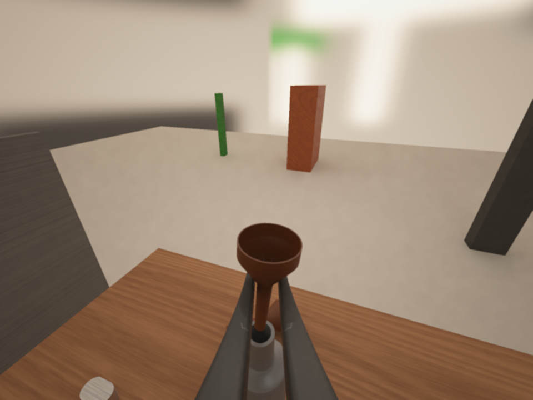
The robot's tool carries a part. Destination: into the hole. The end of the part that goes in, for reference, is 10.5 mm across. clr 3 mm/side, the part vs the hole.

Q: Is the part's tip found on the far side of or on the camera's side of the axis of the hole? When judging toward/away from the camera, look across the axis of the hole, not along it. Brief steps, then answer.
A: Lower end at (260, 325), hole at (260, 332)
Gap along the axis ≈ 11.3 mm
Pushed straight in, it lands at (260, 335)
Its miss has a component of 2.9 px towards the camera
Scale that way ≈ 1.29 px/mm
Offset = 2.9 / 1.29 = 2.2 mm
So: Camera's side
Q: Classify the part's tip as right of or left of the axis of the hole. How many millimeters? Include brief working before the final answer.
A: Lower end at (260, 325), hole at (260, 332)
Gap along the axis ≈ 11.3 mm
Pushed straight in, it lands at (260, 335)
Its miss has a component of 0.2 px left
Scale that way ≈ 1.32 px/mm
Offset = 0.2 / 1.32 = 0.2 mm
So: Left, 0.2 mm
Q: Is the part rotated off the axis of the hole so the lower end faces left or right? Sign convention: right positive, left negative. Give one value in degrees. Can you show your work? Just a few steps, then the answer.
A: Lower end at (260, 325)
50 mm back along its center line: (265, 274)
If it were straight, that would be at (259, 274)
The difference has a component of 6.9 px right
At about 1.59 px/mm, that's 6.9 / 1.59 = 4.3 mm
Its upper end leans asin(4.3 / 50) = 5° that way, so its lower end points left
So: -5
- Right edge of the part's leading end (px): (265, 325)
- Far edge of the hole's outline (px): (260, 322)
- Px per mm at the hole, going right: 1.3
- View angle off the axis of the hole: 33°
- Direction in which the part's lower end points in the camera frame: [-0.09, 0.89, 0.45]
